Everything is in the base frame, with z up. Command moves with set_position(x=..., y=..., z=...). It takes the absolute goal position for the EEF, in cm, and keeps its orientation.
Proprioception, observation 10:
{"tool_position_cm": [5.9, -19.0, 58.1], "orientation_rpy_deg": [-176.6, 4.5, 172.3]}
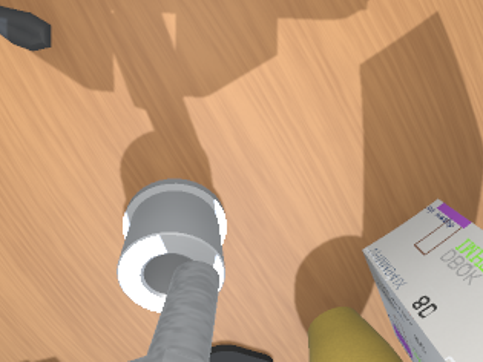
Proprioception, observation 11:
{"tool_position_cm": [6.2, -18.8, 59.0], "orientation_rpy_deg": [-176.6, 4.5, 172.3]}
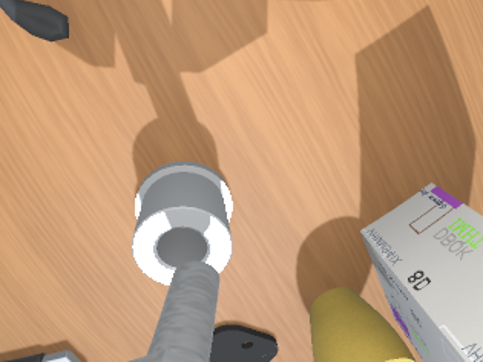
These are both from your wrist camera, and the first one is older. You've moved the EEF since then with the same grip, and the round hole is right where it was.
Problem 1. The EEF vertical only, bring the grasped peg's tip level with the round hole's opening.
set_position(x=6.2, y=-18.8, z=57.9)
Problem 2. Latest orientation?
[-176.6, 4.5, 172.3]
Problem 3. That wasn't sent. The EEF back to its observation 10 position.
set_position(x=5.9, y=-19.0, z=58.1)
